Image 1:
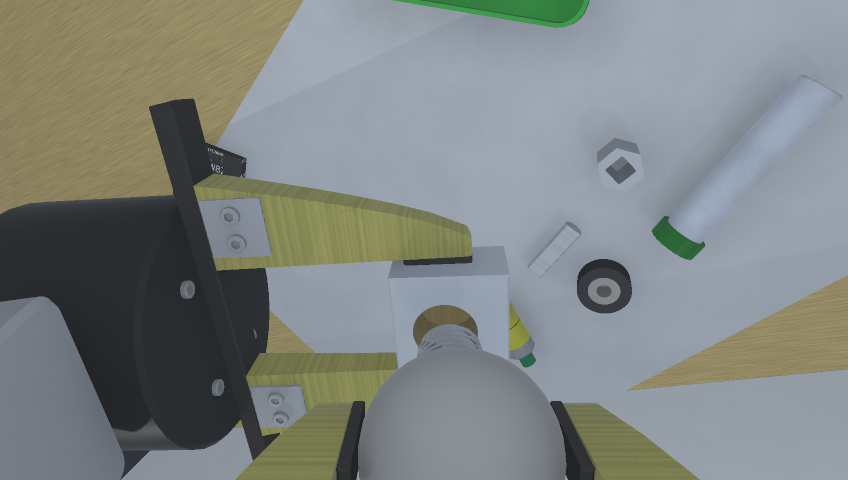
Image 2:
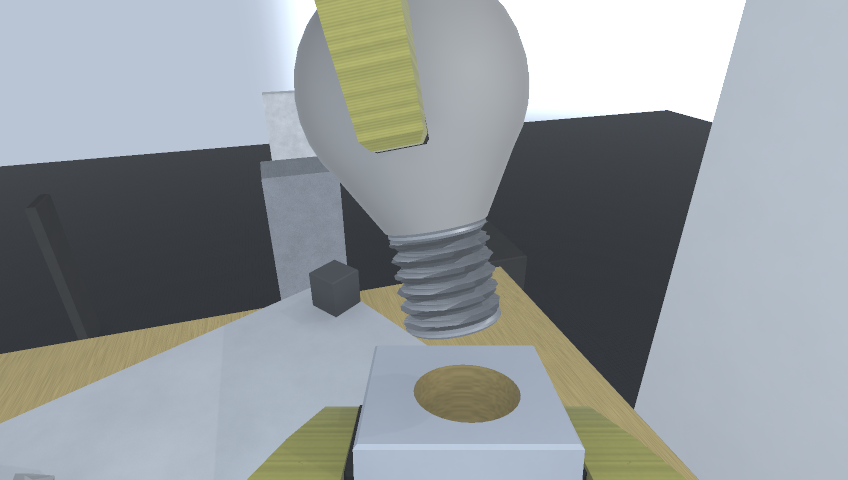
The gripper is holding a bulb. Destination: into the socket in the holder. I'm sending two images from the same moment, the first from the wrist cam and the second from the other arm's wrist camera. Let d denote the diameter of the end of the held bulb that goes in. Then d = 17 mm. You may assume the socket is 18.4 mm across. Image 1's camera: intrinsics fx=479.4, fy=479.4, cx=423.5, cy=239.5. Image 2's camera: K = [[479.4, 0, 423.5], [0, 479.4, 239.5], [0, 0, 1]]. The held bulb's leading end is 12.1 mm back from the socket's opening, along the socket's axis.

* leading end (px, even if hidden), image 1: (449,352)
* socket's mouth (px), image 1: (445,332)
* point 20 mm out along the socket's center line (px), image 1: (442,380)
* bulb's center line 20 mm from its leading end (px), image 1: (454,395)
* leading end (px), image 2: (453,321)
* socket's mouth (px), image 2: (466,390)
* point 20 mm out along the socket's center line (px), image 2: (469,280)
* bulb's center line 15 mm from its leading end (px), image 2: (438,235)
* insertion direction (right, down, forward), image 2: [0.00, 0.97, 0.24]
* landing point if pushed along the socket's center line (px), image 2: (452,385)
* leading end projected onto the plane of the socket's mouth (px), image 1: (450,325)

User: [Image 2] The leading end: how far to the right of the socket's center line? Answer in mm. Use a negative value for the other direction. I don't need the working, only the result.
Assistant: -2.5

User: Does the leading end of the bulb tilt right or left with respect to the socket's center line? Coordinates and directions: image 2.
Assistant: right

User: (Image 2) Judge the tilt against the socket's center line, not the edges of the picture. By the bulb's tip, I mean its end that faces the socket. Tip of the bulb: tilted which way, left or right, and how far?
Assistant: 11° to the right

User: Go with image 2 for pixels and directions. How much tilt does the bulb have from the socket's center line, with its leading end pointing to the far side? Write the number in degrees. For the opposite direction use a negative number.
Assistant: -4

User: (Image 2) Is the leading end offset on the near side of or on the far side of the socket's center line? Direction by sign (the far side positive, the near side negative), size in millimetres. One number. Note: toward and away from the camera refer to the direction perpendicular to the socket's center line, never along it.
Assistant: 1.4

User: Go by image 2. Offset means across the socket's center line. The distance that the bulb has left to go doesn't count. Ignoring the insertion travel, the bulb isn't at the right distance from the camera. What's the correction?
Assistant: Bring it closer to the camera.

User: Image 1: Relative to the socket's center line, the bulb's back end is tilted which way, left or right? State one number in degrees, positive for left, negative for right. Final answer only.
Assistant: -4

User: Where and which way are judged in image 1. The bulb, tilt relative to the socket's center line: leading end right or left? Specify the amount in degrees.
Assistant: 4° left

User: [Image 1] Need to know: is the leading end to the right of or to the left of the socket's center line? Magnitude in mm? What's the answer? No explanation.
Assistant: 1.3 mm right

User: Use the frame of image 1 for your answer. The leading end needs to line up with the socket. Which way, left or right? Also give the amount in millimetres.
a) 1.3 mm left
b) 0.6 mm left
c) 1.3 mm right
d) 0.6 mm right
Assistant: a
